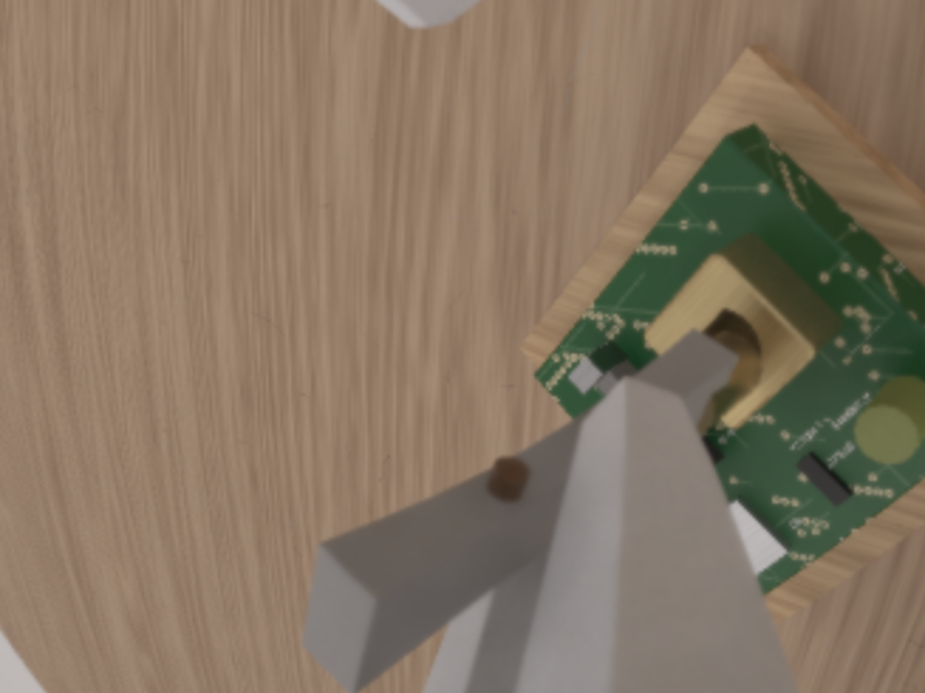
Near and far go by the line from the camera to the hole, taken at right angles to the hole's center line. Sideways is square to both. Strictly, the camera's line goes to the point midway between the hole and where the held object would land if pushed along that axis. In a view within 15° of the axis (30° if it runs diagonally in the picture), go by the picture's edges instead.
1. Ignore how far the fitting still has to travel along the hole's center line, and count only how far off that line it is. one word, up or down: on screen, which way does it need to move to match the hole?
up
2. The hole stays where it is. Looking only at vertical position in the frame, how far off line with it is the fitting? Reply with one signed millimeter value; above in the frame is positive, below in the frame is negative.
-2.1 mm
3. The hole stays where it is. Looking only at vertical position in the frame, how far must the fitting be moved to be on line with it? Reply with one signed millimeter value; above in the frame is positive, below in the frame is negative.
+2.1 mm
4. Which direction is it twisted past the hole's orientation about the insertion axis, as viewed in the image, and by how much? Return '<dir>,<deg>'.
counterclockwise,17
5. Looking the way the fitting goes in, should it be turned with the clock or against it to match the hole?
With it
